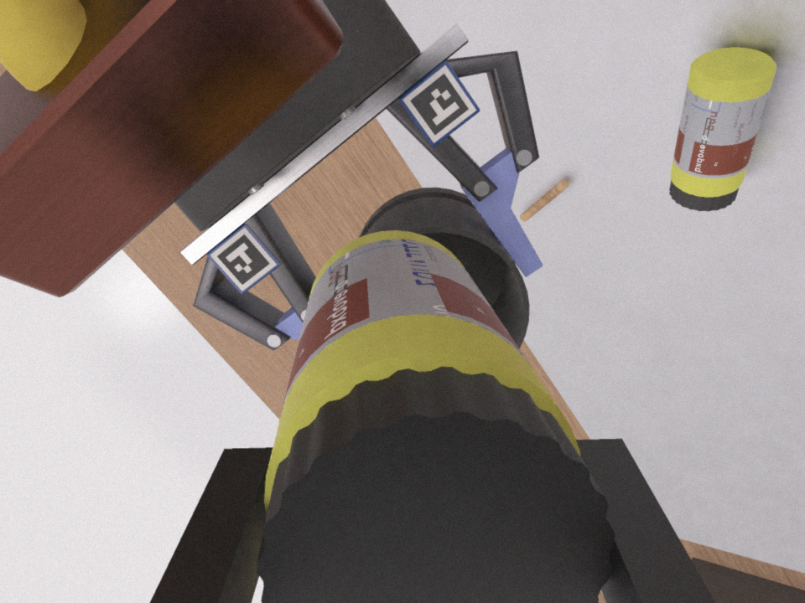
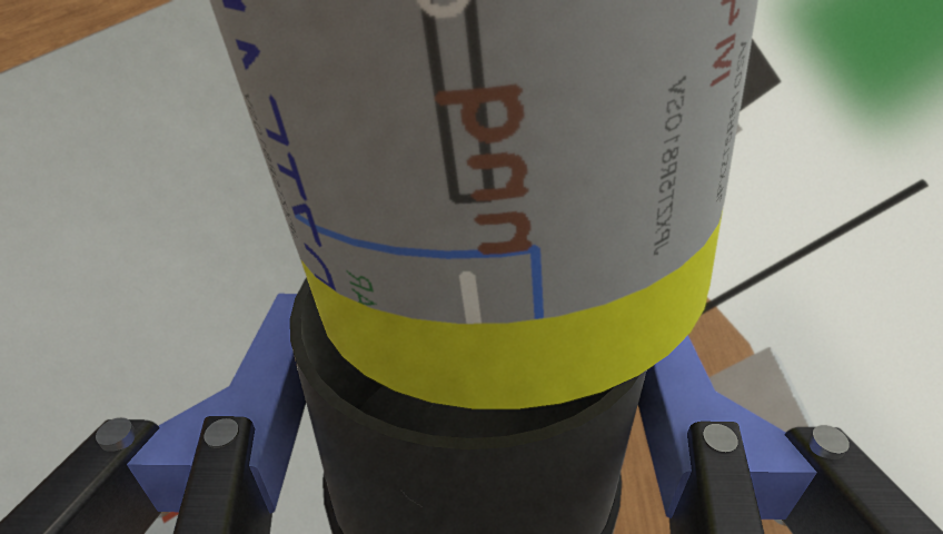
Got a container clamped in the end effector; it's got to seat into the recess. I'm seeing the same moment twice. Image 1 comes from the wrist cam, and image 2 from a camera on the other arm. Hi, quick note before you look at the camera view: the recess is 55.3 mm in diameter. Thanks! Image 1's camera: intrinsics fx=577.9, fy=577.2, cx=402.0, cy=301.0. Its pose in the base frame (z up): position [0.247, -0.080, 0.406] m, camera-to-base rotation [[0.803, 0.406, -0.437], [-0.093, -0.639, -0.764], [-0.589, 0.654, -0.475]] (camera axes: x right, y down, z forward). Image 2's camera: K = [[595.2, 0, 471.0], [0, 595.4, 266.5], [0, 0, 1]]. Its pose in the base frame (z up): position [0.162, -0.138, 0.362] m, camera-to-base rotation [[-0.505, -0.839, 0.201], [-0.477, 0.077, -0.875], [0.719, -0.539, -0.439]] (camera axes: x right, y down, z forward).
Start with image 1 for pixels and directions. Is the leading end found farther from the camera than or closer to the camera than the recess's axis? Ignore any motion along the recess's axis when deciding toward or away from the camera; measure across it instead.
Closer

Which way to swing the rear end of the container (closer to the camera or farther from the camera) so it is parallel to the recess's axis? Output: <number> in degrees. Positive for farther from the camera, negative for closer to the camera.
+3

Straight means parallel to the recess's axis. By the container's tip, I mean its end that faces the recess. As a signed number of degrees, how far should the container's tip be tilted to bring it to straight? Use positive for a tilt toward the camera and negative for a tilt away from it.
+3°

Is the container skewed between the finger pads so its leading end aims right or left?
Left

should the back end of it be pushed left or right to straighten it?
left

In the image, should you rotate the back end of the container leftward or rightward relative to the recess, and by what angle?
Leftward, 5°
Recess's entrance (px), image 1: [436, 316]
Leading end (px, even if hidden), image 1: [392, 310]
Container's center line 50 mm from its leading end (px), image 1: [407, 393]
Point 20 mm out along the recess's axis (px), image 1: [439, 344]
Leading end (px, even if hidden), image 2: [508, 271]
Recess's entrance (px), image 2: [471, 299]
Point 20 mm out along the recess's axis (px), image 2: [471, 193]
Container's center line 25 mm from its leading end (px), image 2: [490, 75]
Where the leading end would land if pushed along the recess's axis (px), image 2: [504, 370]
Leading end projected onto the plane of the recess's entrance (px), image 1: [394, 288]
